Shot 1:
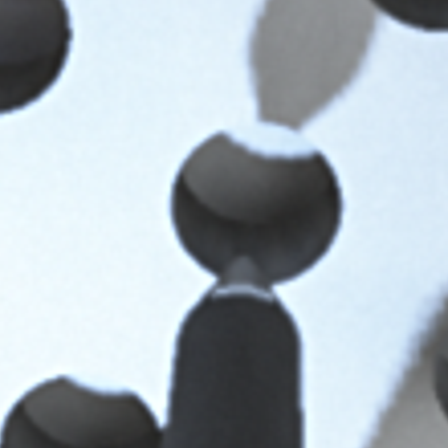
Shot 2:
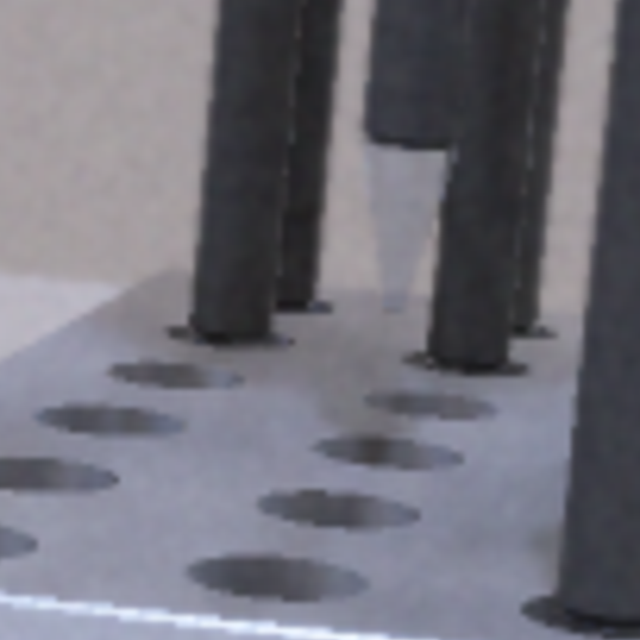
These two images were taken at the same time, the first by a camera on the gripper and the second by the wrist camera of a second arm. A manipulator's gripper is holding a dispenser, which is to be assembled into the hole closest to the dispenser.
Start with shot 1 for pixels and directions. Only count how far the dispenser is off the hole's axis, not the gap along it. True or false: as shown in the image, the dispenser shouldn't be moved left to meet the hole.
True
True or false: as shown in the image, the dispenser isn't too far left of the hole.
False
